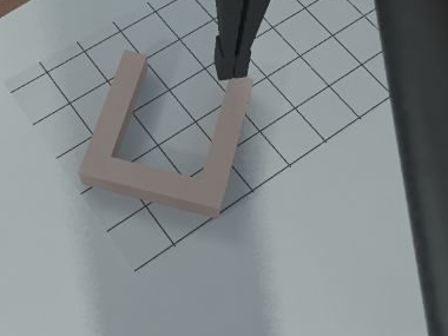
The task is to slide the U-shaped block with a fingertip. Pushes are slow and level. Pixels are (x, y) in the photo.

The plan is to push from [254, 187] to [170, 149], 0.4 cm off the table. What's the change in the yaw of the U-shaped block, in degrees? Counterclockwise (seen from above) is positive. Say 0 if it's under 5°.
0
